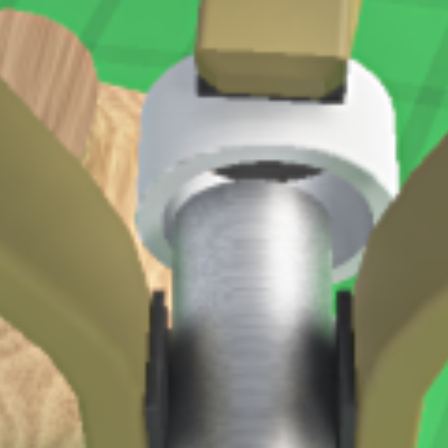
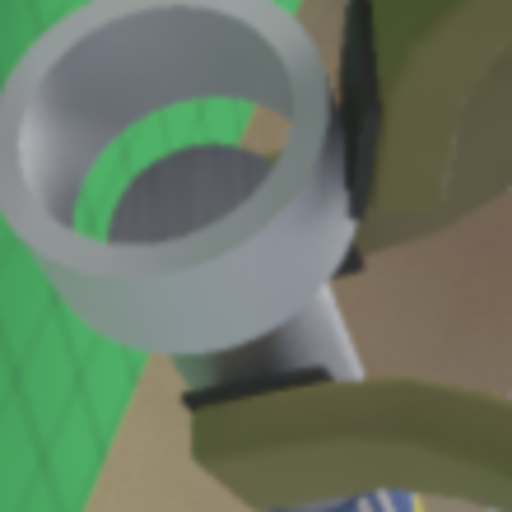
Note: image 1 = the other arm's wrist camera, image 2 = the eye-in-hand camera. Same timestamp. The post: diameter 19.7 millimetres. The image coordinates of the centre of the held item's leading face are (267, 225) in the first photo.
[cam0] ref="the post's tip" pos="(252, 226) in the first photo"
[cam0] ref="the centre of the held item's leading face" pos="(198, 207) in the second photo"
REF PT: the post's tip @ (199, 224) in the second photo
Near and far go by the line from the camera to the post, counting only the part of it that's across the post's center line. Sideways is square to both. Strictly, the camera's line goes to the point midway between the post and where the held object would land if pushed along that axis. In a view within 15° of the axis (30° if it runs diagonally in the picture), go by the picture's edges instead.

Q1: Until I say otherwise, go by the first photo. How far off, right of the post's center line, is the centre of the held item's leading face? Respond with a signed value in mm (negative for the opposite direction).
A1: 1.9
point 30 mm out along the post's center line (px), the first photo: (252, 53)
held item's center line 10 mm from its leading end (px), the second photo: (173, 157)
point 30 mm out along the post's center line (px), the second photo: (114, 60)
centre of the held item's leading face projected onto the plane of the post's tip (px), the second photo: (198, 208)
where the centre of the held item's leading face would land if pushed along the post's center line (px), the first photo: (267, 226)

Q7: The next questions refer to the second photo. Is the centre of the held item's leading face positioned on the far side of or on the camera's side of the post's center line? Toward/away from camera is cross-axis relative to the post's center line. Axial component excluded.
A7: far side
